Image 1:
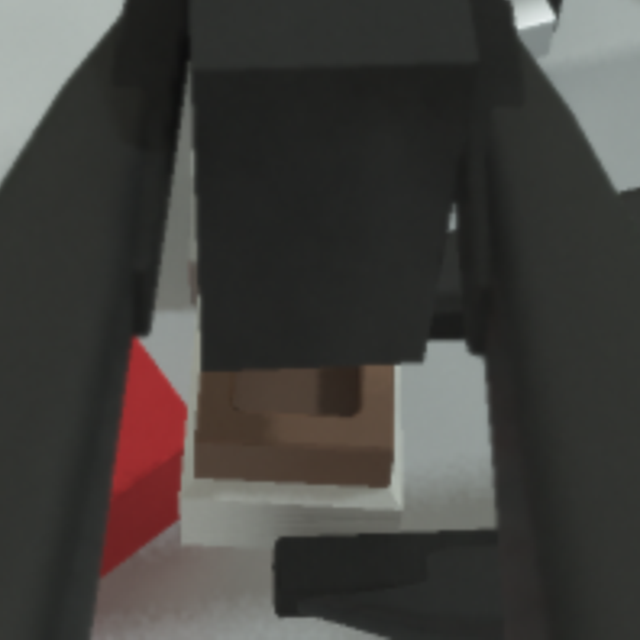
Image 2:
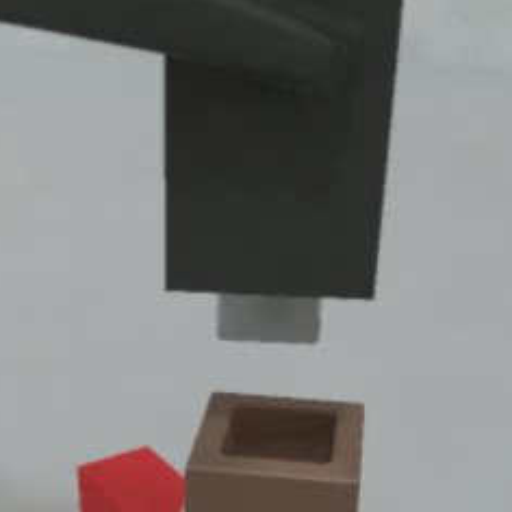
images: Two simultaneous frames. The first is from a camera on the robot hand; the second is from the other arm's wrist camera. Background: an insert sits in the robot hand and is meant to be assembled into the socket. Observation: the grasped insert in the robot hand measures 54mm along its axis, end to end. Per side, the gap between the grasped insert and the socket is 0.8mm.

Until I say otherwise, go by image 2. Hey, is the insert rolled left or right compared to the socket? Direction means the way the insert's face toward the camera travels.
right

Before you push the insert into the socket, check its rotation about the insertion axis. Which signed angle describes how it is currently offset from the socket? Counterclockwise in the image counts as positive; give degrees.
+6°

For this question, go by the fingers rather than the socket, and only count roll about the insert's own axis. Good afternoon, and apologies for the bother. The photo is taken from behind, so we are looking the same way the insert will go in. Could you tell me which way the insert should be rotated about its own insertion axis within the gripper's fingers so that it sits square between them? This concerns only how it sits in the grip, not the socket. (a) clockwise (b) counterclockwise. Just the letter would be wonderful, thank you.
a

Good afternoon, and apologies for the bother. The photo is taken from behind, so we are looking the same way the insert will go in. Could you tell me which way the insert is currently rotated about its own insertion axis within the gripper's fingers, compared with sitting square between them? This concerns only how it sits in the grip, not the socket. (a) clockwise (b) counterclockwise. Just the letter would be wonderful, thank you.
b

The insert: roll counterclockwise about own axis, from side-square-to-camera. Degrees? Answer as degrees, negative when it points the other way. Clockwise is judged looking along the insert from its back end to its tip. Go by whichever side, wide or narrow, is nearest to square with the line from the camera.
0

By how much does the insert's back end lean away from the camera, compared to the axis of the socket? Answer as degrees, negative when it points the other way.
0

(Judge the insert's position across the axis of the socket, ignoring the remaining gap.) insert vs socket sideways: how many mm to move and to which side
2 mm, right

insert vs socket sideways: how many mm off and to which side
2 mm, left
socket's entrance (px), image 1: [298, 351]
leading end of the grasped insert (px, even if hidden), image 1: [302, 297]
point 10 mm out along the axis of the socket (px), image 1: [301, 303]
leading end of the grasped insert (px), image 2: [268, 323]
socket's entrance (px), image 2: [280, 432]
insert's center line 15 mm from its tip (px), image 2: [273, 205]
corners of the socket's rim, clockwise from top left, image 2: [234, 403], [337, 412], [331, 463], [219, 453]
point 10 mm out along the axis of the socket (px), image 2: [283, 361]
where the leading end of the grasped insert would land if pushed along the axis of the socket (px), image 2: [263, 431]
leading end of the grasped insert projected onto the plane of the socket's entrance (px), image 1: [298, 369]

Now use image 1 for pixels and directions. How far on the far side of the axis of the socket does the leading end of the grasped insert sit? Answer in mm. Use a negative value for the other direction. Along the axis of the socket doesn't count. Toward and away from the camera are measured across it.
-2

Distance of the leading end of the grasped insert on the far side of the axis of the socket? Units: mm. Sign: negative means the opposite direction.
-2
